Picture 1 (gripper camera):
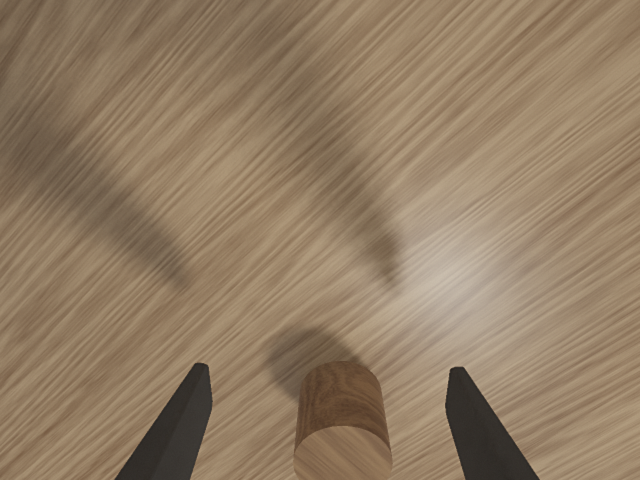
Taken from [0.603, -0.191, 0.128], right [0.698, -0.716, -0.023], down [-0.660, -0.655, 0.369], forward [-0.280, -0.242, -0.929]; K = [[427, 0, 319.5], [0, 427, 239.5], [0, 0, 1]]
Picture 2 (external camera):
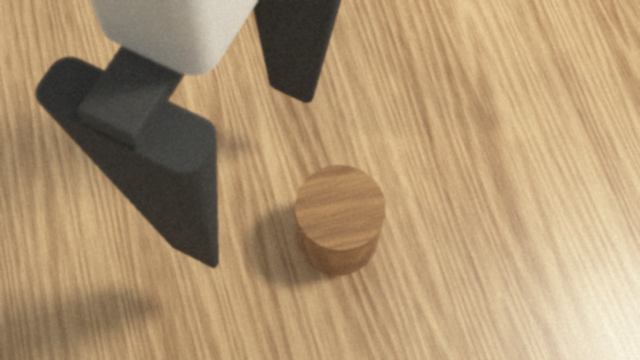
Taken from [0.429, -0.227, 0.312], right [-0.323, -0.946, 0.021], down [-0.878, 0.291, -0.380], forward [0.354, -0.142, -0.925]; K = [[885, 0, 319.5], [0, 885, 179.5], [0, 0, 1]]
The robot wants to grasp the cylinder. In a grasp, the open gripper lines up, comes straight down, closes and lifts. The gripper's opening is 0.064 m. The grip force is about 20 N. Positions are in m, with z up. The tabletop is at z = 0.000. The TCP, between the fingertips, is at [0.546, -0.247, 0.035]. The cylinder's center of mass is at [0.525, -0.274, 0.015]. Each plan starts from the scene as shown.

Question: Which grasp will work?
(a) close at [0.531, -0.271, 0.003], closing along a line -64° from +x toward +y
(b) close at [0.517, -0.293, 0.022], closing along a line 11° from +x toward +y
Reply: (a)

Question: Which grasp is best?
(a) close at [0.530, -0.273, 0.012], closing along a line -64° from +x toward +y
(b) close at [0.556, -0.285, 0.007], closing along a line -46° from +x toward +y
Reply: (a)

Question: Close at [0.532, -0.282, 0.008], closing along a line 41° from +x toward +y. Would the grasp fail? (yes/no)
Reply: no

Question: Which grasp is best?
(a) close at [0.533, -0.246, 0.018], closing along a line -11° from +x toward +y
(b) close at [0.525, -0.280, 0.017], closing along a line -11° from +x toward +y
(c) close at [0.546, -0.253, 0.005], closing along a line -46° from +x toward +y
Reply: (b)
